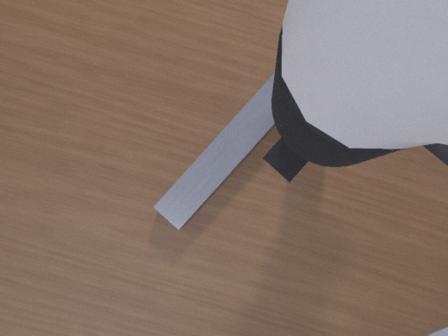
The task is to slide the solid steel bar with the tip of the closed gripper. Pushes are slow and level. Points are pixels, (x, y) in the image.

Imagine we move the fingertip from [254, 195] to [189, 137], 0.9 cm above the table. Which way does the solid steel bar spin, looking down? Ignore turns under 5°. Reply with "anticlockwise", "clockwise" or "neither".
clockwise
